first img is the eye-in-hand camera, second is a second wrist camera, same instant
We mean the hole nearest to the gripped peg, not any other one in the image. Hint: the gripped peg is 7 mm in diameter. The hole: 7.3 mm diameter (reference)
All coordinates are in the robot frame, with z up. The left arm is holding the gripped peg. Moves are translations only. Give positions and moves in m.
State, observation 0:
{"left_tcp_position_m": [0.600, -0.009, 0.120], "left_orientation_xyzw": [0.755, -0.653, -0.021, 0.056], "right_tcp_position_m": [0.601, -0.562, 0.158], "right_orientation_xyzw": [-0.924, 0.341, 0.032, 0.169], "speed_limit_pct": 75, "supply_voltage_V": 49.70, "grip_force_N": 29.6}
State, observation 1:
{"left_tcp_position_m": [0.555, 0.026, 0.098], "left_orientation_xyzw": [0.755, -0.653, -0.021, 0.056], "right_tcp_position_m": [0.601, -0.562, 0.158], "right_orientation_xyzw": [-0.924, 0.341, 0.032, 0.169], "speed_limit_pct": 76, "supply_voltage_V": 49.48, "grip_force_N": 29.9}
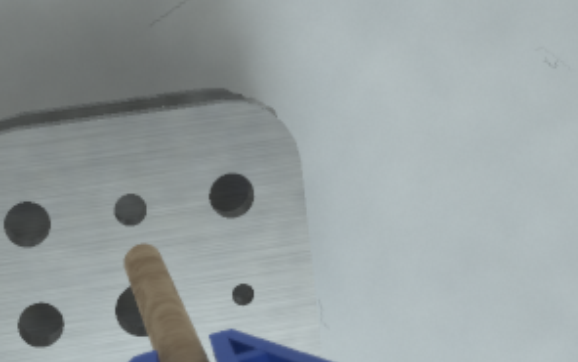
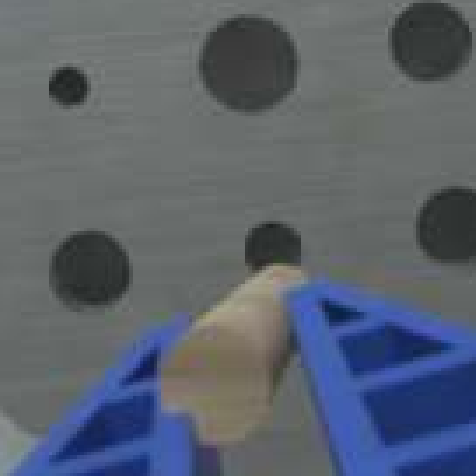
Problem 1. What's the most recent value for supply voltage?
49.48 V
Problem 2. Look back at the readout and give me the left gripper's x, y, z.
[0.555, 0.026, 0.098]
